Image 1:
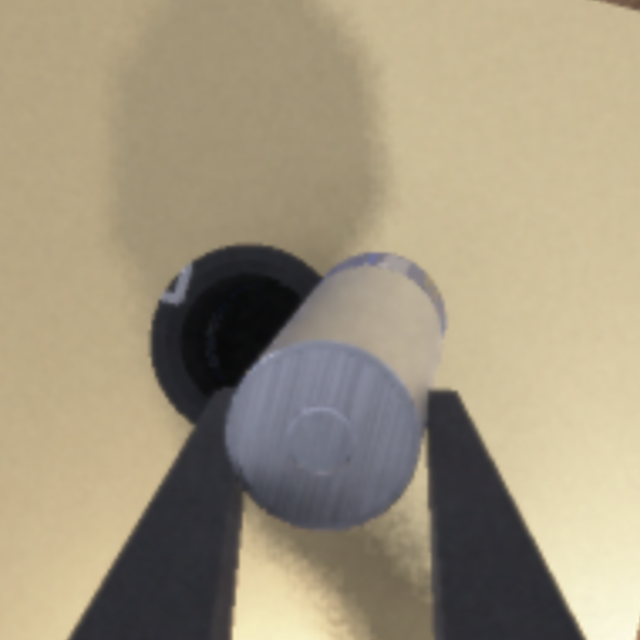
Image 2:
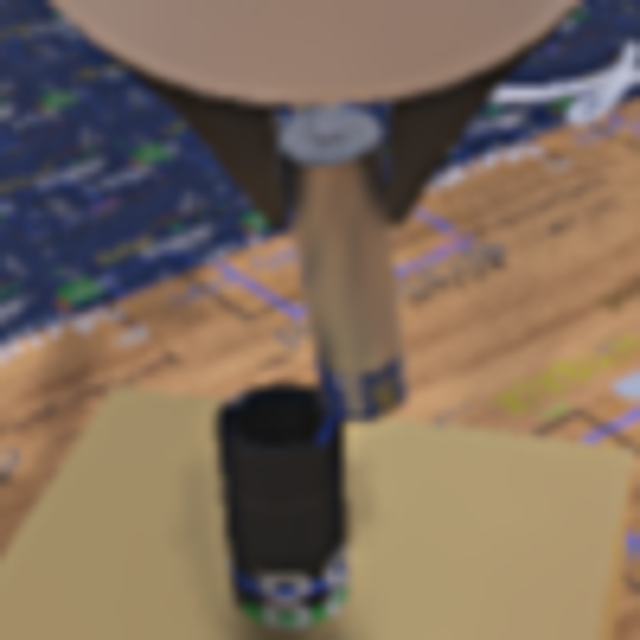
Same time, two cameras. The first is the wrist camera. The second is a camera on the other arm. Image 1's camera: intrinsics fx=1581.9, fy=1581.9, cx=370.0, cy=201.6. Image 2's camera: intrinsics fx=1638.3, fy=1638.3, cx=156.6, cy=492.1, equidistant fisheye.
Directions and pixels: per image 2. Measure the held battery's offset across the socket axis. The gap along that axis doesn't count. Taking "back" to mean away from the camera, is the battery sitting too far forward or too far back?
too far back

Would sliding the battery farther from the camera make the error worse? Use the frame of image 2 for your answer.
Yes

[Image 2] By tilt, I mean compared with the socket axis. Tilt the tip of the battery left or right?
Left

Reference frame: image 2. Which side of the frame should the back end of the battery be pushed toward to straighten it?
Right

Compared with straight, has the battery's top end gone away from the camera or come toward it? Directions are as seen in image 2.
Toward

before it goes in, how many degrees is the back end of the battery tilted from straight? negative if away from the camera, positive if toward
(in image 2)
+10°

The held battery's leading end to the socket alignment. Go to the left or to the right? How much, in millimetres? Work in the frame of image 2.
left, 18 mm

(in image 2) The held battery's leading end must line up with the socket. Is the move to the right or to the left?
left
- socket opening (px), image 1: (247, 341)
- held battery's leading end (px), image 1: (377, 319)
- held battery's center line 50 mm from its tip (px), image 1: (339, 402)
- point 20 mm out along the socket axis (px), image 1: (232, 341)
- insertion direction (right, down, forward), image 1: [0.02, 0.09, 1.00]
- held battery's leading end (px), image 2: (364, 392)
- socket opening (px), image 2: (278, 415)
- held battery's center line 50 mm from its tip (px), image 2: (337, 199)
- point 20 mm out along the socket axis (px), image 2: (272, 332)
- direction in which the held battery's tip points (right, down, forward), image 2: [0.18, 0.67, 0.72]
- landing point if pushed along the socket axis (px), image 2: (364, 405)
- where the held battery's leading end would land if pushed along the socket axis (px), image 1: (378, 319)
